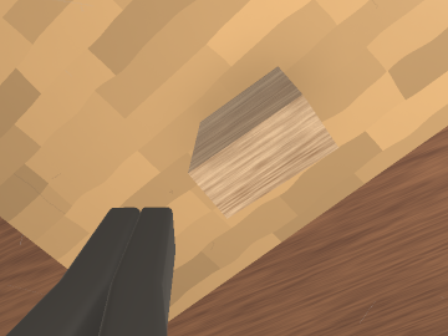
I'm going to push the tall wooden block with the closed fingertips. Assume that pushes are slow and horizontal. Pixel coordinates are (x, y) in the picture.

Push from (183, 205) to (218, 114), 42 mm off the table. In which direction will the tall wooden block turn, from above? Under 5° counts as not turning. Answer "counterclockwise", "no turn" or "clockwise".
clockwise
